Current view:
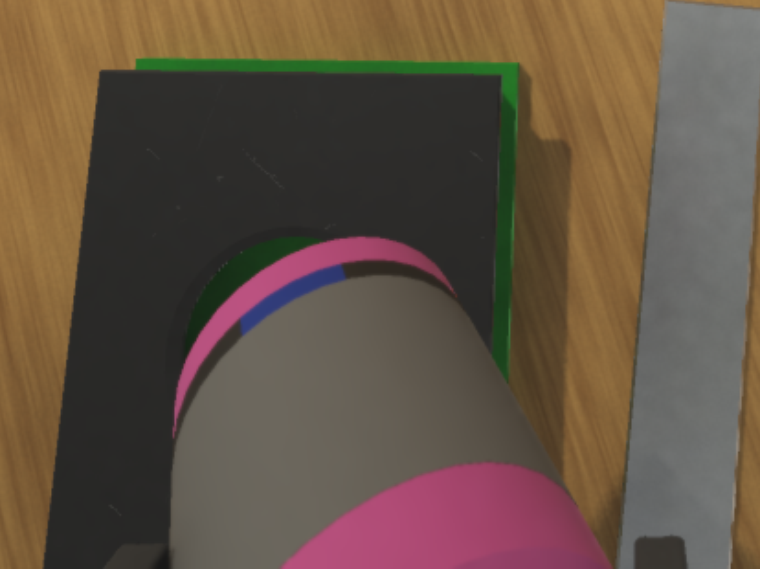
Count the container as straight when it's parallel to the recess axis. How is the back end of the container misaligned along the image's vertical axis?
Tilted down

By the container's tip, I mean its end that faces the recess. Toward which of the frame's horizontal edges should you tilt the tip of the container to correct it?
Toward the bottom edge

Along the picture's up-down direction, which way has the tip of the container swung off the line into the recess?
Upward

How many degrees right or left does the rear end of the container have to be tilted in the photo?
29° left.

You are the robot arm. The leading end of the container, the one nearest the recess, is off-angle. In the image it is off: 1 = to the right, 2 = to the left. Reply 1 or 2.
2

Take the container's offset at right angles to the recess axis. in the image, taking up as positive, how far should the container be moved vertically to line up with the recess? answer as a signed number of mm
-11.7 mm

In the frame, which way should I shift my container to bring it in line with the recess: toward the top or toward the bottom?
bottom

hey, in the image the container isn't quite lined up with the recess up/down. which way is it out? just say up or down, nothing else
up

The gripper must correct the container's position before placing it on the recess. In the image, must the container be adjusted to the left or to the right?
To the left
